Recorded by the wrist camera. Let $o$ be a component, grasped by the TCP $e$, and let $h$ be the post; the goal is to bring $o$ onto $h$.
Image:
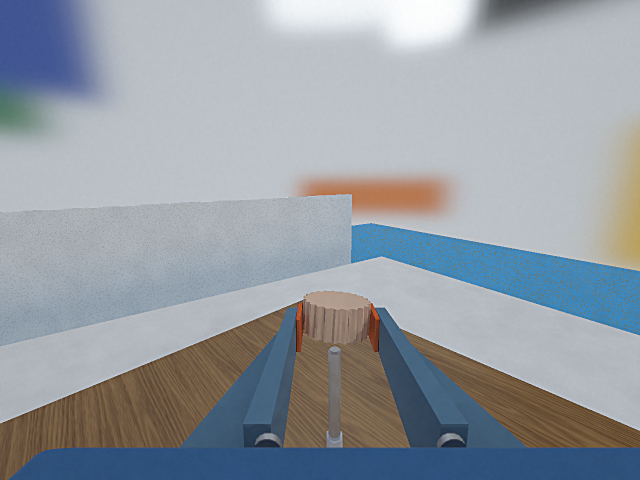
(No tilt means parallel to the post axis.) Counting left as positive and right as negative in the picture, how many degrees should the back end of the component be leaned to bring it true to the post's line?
4°
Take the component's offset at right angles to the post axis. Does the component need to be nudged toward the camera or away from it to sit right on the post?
Away from it
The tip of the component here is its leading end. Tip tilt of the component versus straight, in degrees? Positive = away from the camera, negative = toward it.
-10°
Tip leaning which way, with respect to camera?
Toward the camera.
